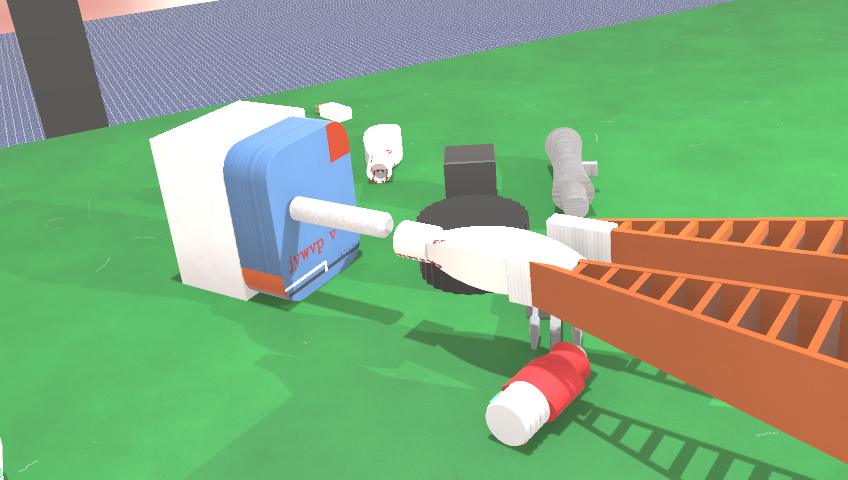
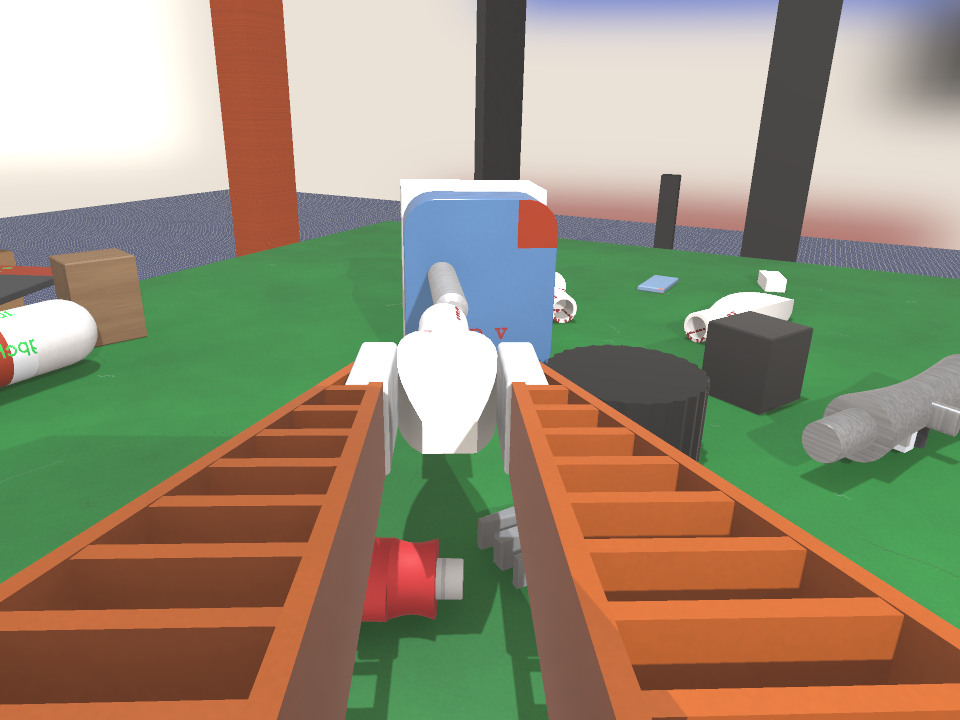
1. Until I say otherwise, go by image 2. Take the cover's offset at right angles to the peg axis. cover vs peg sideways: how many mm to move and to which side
4 mm, right
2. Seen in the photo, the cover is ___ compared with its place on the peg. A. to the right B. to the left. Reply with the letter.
B
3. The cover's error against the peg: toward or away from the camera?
Away
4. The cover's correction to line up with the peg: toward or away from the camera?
Toward
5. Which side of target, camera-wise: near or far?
Far.
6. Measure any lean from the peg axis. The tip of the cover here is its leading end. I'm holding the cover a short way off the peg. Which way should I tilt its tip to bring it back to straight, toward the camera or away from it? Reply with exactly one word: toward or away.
toward
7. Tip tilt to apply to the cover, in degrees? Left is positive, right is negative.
+3°
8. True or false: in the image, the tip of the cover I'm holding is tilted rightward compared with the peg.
True
